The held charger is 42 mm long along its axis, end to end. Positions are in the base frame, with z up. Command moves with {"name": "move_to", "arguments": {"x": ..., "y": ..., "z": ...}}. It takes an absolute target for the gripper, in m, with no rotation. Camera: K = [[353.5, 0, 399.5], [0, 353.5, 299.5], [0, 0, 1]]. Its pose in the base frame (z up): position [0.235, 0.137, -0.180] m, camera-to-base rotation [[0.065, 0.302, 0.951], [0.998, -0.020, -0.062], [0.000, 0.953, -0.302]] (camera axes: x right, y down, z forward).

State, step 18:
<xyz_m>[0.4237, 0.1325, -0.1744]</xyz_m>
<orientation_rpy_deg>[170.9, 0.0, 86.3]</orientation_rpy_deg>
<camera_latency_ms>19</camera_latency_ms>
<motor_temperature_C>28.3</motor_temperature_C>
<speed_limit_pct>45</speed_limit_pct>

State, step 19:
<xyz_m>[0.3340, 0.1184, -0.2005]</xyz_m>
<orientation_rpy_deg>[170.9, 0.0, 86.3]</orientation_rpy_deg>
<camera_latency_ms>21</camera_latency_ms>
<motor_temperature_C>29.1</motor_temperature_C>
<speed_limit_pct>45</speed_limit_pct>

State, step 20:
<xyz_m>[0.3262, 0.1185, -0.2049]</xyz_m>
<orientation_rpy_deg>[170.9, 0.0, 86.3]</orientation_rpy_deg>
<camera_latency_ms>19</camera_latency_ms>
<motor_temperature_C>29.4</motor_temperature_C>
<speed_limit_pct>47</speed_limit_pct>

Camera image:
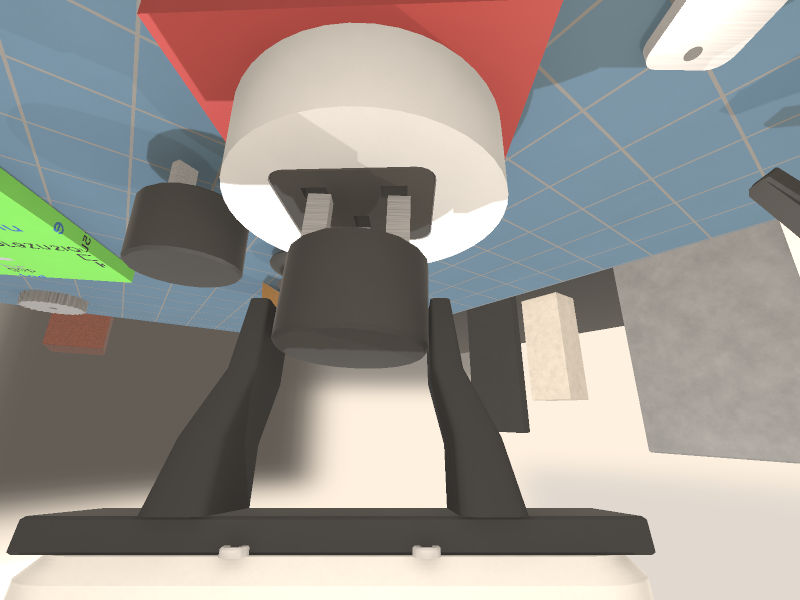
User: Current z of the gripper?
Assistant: -0.2049
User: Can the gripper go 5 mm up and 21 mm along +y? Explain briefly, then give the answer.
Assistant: Now at [0.3262, 0.1185, -0.2049]
Move by [0.0000, 0.0210, 0.0050]
x: 0.3262 + 0.0000 = 0.3262
y: 0.1185 + 0.0210 = 0.1395
z: -0.2049 + 0.0050 = -0.1999
Answer: {"name": "move_to", "arguments": {"x": 0.3262, "y": 0.1395, "z": -0.1999}}
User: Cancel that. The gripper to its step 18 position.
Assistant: {"name": "move_to", "arguments": {"x": 0.4237, "y": 0.1325, "z": -0.1744}}
